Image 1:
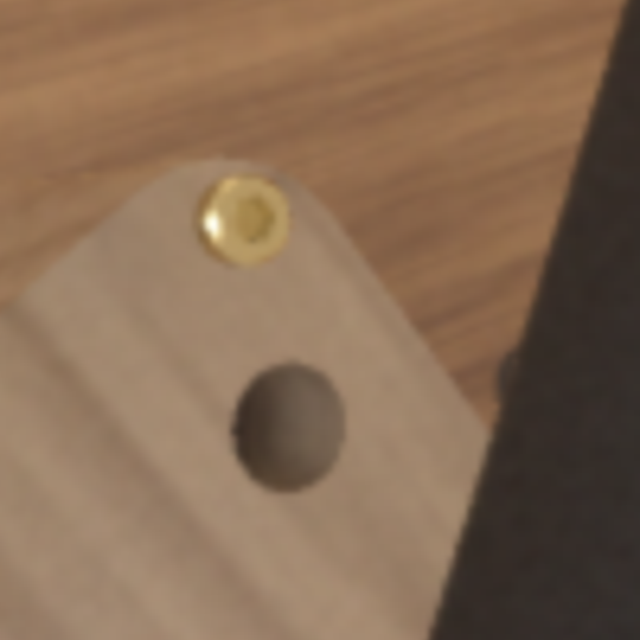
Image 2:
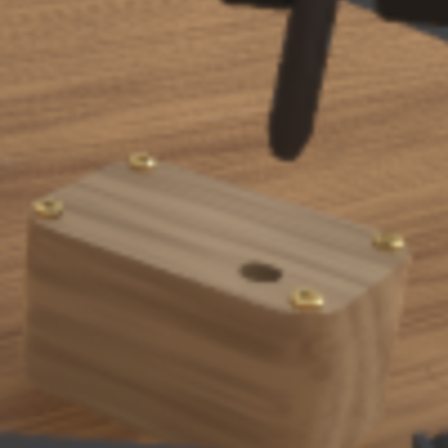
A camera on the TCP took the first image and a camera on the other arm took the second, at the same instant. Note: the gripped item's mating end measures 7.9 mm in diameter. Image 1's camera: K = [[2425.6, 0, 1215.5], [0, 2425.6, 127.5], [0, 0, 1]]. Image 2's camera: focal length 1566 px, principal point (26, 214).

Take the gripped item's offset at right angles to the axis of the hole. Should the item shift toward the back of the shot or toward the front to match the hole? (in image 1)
Toward the back
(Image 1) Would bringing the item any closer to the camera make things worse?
Yes
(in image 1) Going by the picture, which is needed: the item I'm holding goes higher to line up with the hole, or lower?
lower
